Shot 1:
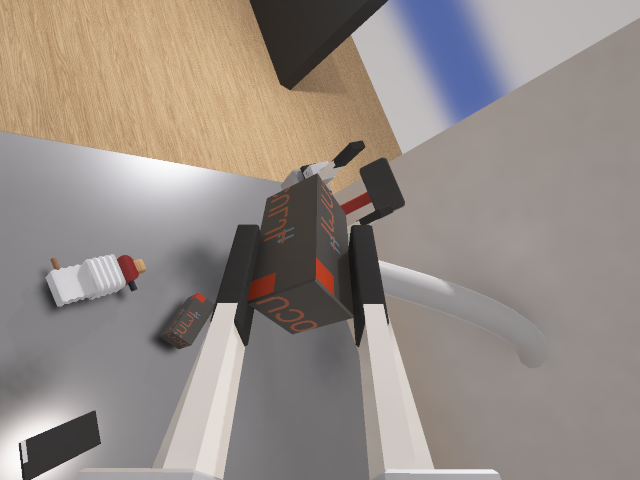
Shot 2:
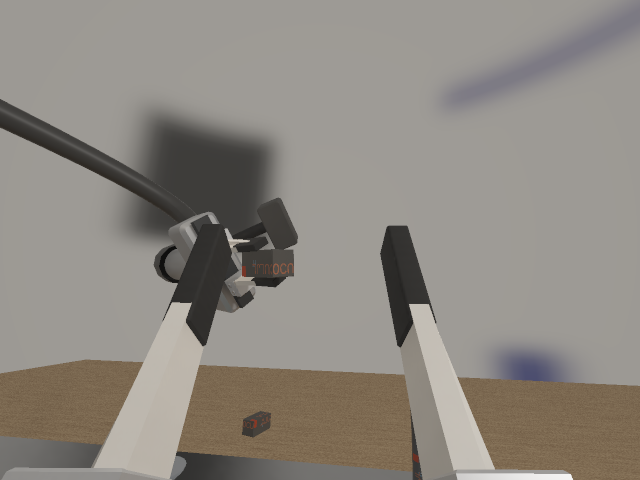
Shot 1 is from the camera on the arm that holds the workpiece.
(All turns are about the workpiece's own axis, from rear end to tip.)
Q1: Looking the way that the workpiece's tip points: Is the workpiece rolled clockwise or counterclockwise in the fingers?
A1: Counterclockwise
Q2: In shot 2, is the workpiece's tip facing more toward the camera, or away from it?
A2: Toward
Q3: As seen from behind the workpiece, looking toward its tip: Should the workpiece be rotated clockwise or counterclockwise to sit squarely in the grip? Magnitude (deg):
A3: 31° clockwise
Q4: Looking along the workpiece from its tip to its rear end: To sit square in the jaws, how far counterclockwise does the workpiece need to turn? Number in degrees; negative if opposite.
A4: +31
